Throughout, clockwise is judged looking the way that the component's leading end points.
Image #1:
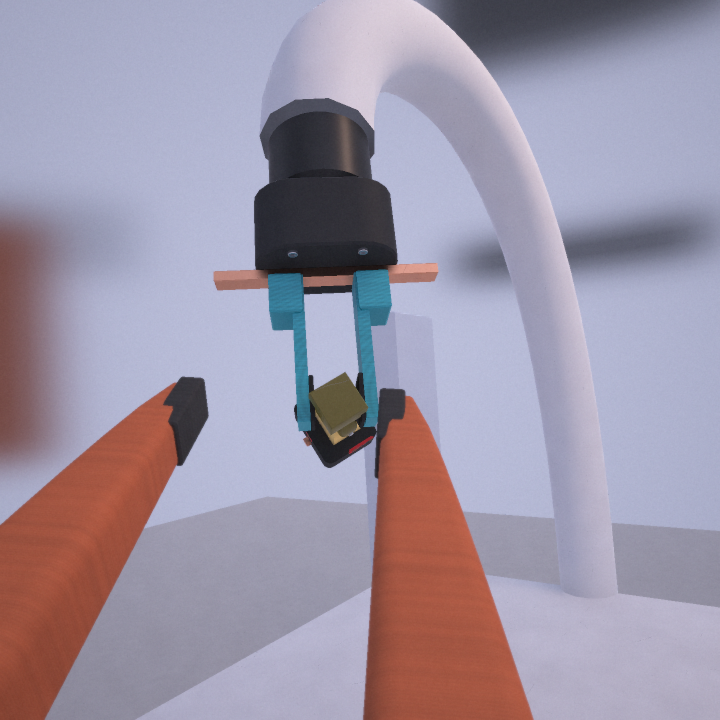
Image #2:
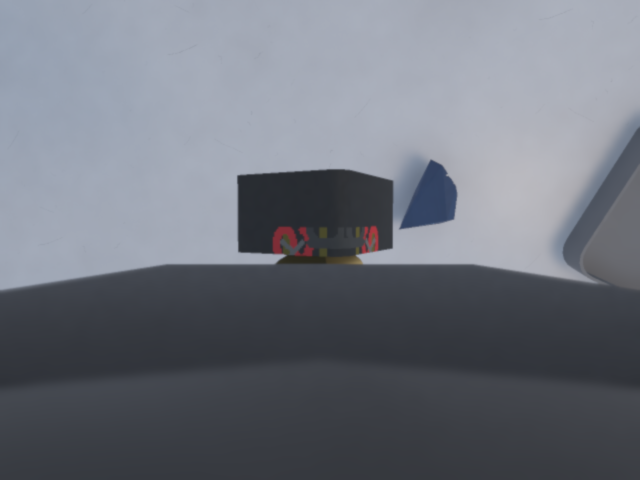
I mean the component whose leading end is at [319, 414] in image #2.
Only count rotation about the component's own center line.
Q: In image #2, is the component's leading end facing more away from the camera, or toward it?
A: Away
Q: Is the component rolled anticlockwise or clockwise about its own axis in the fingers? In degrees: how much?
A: 28 degrees clockwise
